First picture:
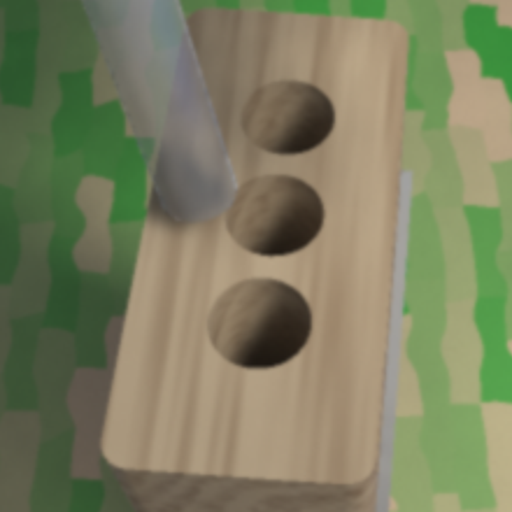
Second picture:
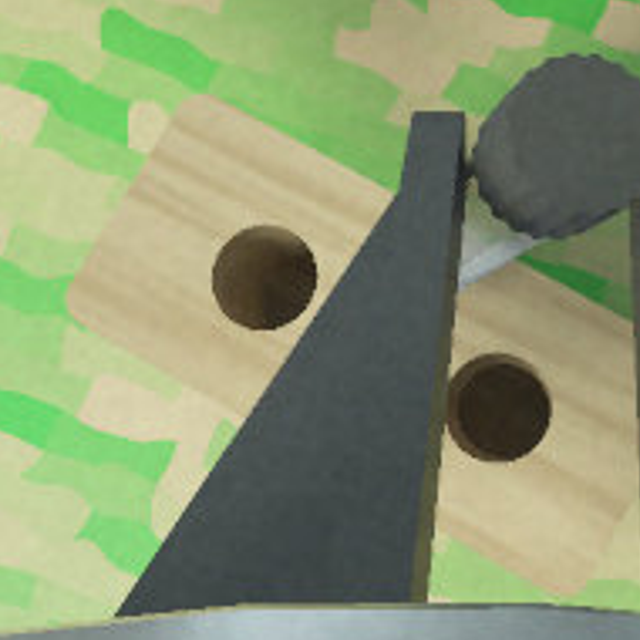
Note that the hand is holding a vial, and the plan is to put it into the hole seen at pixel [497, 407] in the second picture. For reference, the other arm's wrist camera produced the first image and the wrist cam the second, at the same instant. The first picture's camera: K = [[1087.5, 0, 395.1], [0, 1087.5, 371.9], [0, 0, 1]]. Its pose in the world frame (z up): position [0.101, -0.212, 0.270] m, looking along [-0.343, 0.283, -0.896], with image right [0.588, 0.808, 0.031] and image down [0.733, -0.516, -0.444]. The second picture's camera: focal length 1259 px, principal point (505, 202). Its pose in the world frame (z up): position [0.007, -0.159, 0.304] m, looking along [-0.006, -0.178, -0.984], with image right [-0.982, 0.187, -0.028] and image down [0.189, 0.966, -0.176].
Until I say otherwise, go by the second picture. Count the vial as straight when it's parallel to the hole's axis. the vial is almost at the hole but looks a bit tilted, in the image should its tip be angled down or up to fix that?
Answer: its tip should be angled up.
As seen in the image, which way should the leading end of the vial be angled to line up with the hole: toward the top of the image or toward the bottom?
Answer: top
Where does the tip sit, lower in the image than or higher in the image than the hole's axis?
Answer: Higher
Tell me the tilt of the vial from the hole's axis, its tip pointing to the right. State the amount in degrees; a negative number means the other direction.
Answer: -17
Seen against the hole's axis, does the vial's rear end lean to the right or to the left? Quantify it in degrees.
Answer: Right, 17 degrees
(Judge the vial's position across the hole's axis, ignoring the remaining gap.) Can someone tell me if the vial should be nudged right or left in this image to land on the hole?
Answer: It should be nudged right.
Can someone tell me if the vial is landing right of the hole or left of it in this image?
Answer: It's landing left of it.
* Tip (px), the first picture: (201, 199)
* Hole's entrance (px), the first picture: (288, 116)
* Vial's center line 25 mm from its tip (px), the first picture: (142, 34)
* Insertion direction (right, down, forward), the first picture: [-0.03, 0.44, 0.90]
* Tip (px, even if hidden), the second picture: (414, 271)
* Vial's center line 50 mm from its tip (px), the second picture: (531, 177)
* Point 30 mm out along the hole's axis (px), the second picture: (487, 403)
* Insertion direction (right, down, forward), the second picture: [0.03, 0.18, 0.98]
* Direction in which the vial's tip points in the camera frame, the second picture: [-0.27, 0.21, 0.94]
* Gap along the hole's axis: 2 mm
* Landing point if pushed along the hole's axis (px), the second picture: (416, 273)
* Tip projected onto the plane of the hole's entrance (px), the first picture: (203, 210)
